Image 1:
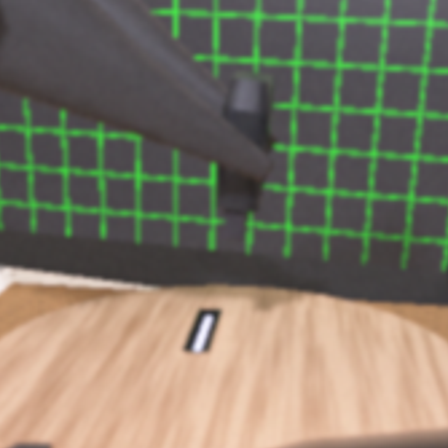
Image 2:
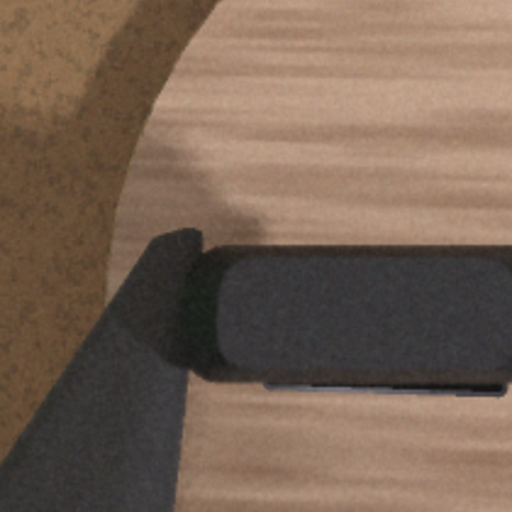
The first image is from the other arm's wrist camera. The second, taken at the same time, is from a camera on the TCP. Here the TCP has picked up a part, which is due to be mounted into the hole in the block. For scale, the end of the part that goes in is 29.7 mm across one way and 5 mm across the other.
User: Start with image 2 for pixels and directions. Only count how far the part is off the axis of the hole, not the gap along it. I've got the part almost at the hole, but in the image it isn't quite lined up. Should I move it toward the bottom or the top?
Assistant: bottom

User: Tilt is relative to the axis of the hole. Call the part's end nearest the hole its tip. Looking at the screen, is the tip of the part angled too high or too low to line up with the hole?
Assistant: Too low

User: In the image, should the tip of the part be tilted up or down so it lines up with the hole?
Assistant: up

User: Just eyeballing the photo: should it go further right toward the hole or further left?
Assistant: It should go further right.

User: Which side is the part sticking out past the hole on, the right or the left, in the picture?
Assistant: left

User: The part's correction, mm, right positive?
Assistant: 1.5 mm
